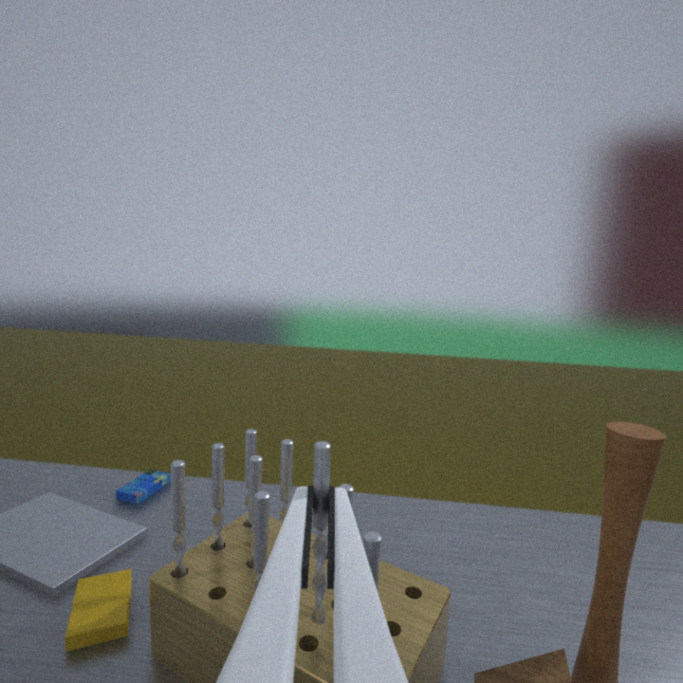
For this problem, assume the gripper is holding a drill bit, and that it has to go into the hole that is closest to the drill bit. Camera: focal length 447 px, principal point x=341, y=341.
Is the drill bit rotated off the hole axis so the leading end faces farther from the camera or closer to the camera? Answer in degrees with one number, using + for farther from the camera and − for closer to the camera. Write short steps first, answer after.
If it were straight, the drill bit would be seen about 48° from end-on
It's seen about 49° from end-on
Its top leans 49 - 48 = 1° farther from the camera, so its leading end points closer to the camera
Final answer: -1
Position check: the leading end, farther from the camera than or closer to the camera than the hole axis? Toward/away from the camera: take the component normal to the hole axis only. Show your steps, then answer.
Leading end at x=318, y=621, hole at x=308, y=643
Gap along the axis ≈ 7.0 mm
Pushed straight in, it lands at x=317, y=637
Its miss has a component of 6.0 px farther from the camera
Scale that way ≈ 2.16 px/mm
Offset = 6.0 / 2.16 = 2.8 mm
Final answer: farther
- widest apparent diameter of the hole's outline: 20 px
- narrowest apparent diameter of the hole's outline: 17 px
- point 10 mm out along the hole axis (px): x=309, y=619
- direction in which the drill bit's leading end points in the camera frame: [-0.03, 0.99, 0.15]
